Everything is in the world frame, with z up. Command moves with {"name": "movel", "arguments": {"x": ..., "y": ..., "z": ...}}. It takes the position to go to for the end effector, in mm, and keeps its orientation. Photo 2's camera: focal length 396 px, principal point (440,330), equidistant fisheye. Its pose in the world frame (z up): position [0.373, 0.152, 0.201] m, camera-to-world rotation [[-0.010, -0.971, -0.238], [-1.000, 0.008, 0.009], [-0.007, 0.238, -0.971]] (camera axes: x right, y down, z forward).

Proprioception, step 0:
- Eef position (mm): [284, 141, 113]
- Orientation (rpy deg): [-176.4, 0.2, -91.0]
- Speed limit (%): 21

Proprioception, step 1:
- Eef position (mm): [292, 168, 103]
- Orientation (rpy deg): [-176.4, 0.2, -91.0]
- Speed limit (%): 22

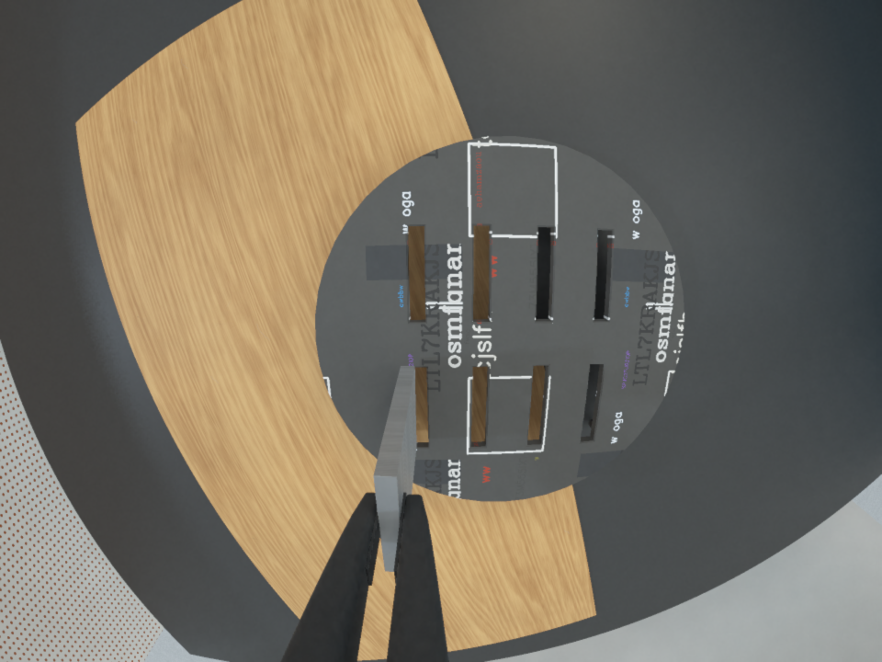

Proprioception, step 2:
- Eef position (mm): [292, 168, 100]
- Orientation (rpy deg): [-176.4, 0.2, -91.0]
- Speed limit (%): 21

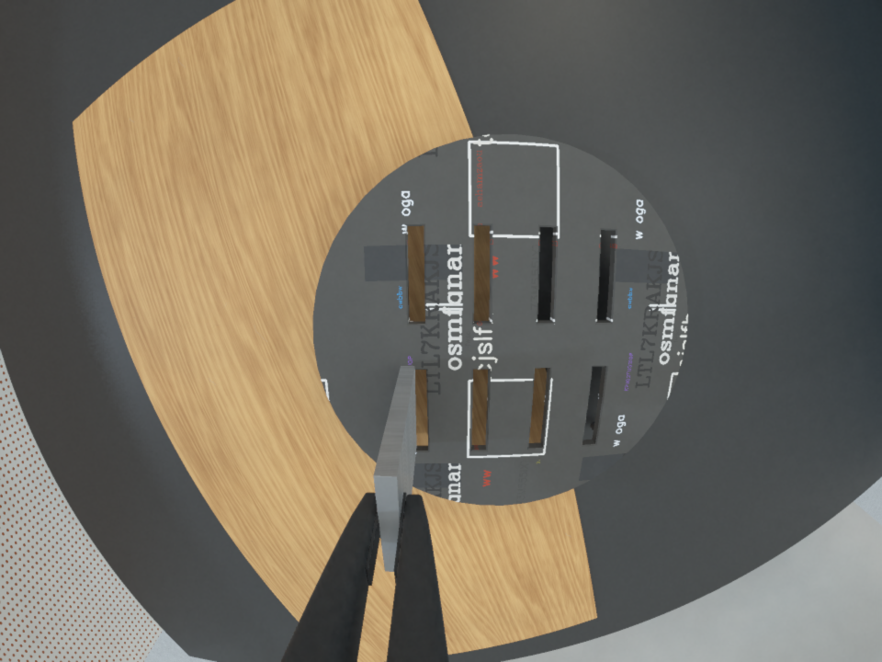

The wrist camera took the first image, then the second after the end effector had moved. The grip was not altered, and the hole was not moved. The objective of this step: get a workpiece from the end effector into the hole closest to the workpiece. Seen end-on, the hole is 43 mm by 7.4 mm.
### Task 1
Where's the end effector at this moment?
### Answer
[292, 168, 100]
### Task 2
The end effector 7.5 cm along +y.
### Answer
{"name": "movel", "arguments": {"x": 292, "y": 243, "z": 100}}
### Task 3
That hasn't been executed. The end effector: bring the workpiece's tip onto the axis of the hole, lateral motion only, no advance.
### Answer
{"name": "movel", "arguments": {"x": 288, "y": 163, "z": 100}}
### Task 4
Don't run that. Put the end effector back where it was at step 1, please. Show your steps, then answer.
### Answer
Now at [292, 168, 100]
Move by [0, 0, 3]
x: 292 + 0 = 292
y: 168 + 0 = 168
z: 100 + 3 = 103
So: {"name": "movel", "arguments": {"x": 292, "y": 168, "z": 103}}
